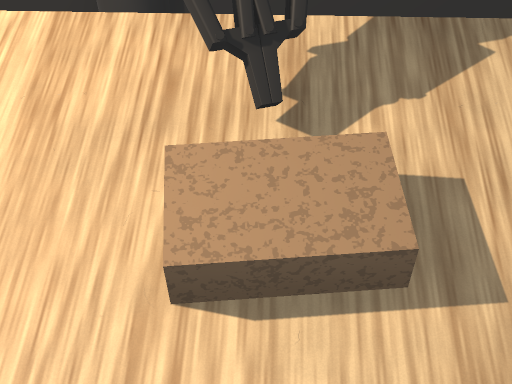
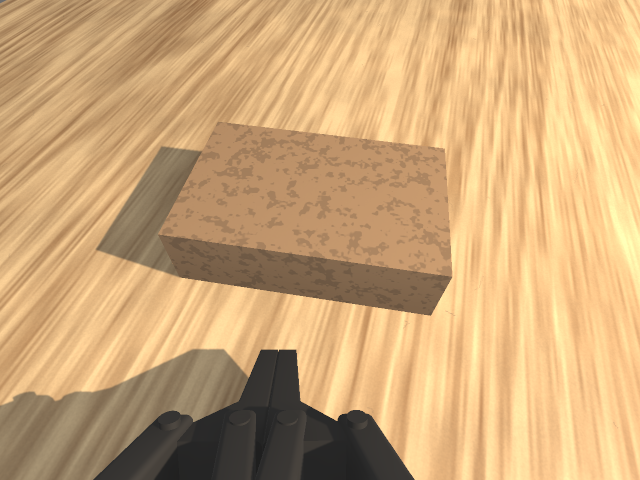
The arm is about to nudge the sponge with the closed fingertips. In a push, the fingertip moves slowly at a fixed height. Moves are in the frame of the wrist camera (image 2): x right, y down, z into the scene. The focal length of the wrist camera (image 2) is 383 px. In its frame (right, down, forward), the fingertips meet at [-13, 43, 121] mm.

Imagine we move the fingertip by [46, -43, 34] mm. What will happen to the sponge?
It slides, and turns counterclockwise by about 25° (seen from above).

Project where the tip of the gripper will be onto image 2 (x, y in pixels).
[400, 240]
